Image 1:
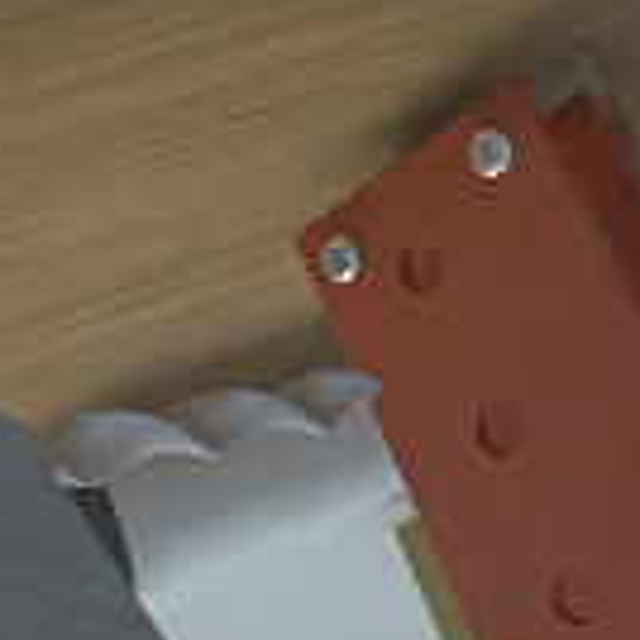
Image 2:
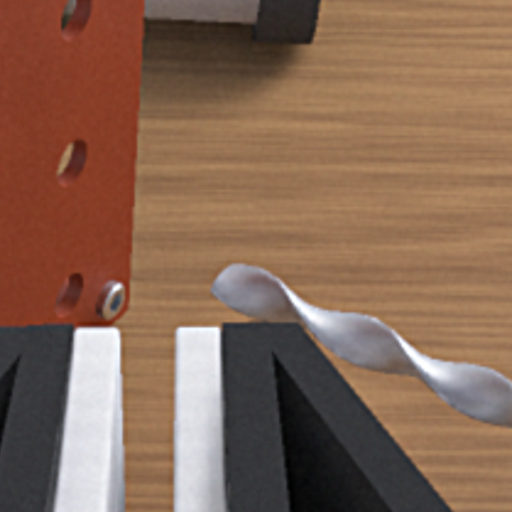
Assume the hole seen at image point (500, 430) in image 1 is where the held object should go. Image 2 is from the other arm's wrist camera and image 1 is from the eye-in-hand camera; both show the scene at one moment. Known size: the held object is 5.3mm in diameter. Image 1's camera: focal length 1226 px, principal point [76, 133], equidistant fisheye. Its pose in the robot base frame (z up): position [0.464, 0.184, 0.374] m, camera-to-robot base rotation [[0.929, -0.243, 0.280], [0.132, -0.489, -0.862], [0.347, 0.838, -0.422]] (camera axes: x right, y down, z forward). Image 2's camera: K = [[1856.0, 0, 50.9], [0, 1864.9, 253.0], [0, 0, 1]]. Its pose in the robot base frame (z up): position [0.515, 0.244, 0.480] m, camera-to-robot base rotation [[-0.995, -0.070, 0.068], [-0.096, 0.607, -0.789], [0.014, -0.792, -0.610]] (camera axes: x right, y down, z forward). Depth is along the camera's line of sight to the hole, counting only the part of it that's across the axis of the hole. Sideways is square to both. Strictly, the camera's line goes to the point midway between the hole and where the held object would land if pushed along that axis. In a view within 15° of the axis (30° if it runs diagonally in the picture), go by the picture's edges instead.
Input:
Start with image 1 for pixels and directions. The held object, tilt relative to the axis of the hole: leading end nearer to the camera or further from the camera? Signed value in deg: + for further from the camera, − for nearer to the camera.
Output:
0
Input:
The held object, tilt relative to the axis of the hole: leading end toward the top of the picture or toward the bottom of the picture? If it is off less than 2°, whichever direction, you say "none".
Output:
none
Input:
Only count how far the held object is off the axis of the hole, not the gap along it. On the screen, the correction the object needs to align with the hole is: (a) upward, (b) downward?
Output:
(b) downward
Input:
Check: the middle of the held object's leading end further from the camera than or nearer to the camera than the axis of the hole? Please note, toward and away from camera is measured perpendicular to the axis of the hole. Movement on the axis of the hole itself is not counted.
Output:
Further
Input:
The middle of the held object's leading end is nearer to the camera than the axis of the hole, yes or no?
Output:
No
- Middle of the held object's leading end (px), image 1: [357, 394]
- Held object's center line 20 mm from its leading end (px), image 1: [206, 427]
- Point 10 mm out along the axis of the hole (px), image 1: [450, 447]
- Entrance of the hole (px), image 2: [72, 162]
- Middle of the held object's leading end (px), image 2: [223, 278]
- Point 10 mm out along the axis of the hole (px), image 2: [149, 195]
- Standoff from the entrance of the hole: 19.5 mm
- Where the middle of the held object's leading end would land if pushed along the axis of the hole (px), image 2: [74, 212]
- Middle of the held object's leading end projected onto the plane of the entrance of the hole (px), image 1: [465, 369]
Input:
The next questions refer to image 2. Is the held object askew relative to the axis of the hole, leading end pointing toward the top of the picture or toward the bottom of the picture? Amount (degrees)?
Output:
0°
